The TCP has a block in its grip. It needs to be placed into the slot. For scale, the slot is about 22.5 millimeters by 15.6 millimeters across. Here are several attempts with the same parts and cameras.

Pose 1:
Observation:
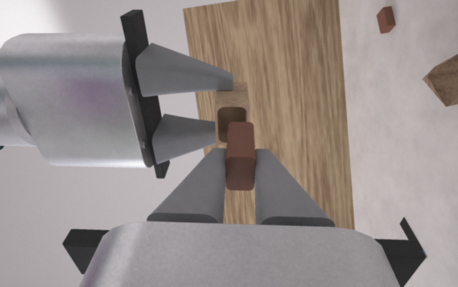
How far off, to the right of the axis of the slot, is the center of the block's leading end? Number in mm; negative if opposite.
4.3
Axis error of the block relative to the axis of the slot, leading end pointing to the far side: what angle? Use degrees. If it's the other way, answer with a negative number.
-1
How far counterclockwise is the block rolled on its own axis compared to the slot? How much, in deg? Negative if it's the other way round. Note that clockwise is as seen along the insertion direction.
0
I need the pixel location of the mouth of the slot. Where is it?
(232, 125)

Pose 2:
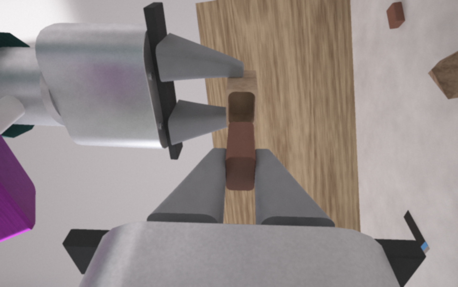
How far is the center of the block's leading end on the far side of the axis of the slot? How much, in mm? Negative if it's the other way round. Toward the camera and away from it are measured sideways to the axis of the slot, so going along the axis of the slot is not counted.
0.0
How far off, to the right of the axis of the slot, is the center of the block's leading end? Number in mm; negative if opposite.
0.0
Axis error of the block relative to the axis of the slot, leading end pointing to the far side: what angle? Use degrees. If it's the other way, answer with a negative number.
0
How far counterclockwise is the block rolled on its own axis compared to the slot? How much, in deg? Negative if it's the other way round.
0
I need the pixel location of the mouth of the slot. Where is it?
(241, 109)

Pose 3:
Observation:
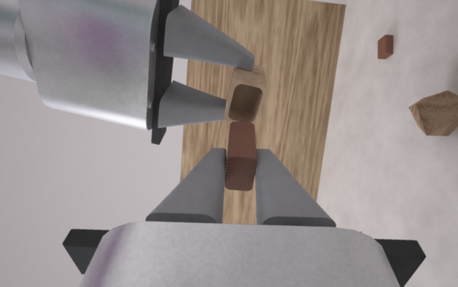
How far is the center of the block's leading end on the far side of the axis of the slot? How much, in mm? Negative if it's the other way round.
7.7
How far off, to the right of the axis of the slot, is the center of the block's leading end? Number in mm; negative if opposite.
-2.1
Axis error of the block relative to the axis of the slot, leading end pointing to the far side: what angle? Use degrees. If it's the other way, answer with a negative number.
0
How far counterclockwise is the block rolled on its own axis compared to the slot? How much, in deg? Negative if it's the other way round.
9
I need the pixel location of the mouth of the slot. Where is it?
(245, 104)

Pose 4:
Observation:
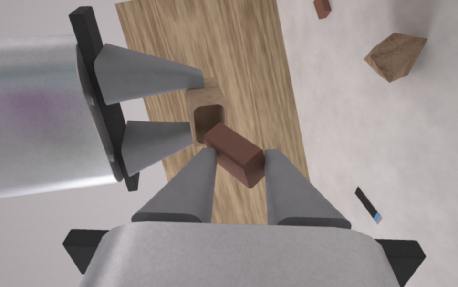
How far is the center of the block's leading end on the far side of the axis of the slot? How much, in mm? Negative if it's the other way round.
3.9
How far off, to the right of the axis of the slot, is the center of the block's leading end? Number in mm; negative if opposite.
0.7
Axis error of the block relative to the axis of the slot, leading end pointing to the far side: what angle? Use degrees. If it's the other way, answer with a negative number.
-8
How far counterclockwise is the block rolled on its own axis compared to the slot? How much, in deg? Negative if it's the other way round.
17
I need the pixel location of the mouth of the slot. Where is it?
(209, 124)

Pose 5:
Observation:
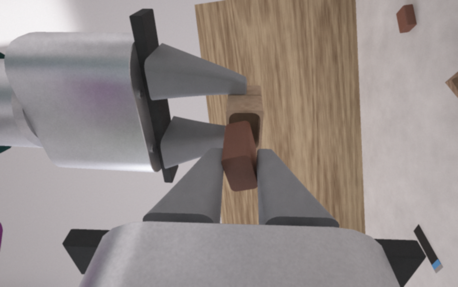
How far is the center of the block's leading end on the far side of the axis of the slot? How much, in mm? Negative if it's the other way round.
1.2
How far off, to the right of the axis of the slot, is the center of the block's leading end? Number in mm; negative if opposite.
-1.7
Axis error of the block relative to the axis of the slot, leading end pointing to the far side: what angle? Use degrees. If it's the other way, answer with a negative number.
0
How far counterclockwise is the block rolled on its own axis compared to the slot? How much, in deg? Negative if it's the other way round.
14
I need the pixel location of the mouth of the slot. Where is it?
(244, 132)
